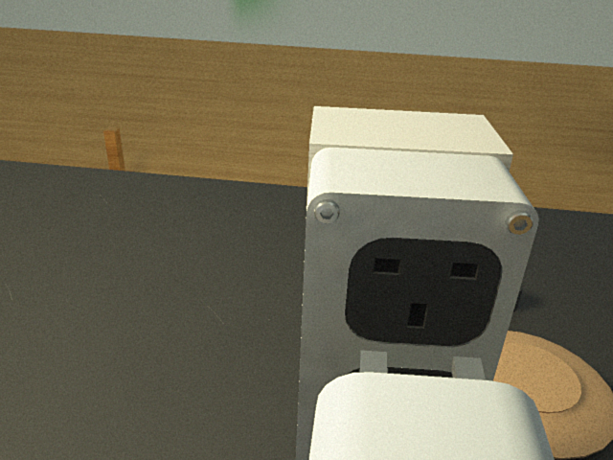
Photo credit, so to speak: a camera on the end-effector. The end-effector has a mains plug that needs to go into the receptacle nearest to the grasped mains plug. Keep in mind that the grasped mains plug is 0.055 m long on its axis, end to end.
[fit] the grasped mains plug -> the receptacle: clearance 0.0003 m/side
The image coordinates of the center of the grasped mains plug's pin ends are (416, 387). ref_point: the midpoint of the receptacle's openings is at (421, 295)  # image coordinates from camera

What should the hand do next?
Tilt the mains plug's back end 4° right, pivoting on its tip. Turn it 3° clockwise, as seen from its back end. Shift the mains plug 0.0060 m right and 0.0049 m toward the camera. Then guide it straight in.
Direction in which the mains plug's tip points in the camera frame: [0.12, -0.49, 0.86]
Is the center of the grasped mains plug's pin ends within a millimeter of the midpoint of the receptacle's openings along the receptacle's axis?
No
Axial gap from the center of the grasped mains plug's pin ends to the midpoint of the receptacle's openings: 0.0303 m
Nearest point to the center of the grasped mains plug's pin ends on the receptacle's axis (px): (437, 369)
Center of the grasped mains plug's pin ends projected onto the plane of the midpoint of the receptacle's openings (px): (403, 312)
